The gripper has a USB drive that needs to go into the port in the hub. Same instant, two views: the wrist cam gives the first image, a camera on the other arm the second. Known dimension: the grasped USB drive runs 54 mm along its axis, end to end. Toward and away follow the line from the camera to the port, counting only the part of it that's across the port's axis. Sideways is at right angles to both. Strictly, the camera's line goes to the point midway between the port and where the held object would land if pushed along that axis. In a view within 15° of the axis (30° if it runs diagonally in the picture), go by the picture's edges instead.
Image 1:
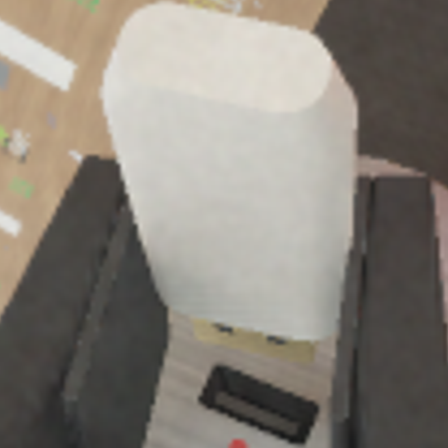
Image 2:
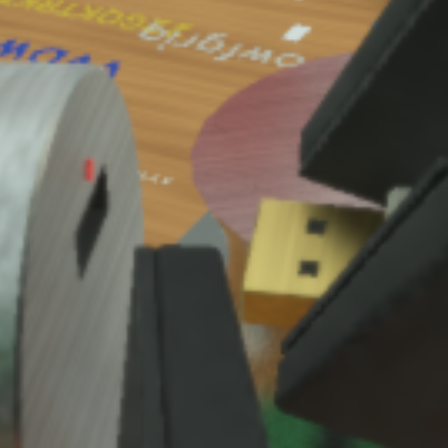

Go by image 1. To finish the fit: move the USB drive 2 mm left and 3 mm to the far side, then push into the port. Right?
No. That move goes the wrong way. Tilt the USB drive's tail end 3 degrees left, pivoting on its tip. Twist it 11 degrees clockwise, as seen from its tail end. Shift the USB drive 2 mm left and 3 mm to the near side. Then push it straight in.
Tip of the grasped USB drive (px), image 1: (258, 332)
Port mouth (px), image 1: (259, 404)
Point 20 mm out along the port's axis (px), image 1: (239, 350)
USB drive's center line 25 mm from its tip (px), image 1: (244, 233)
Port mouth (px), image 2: (92, 220)
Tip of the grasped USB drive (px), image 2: (251, 259)
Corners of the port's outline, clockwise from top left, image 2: (104, 160), (109, 207), (79, 284), (74, 234)
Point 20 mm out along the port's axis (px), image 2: (307, 228)
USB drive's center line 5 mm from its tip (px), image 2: (305, 264)
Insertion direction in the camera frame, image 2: [-0.98, -0.01, 0.19]
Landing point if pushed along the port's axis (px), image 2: (96, 252)
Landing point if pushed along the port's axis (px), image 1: (270, 374)
